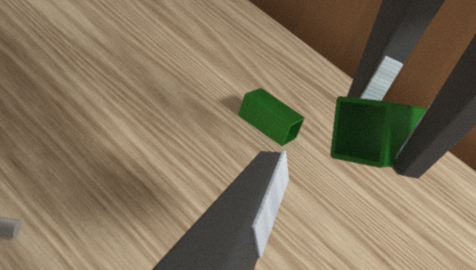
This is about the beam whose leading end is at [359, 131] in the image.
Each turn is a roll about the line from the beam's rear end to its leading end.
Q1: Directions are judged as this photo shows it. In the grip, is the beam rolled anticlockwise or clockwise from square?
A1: anticlockwise
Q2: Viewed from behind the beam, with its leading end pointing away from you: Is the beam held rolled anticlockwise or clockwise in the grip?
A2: clockwise
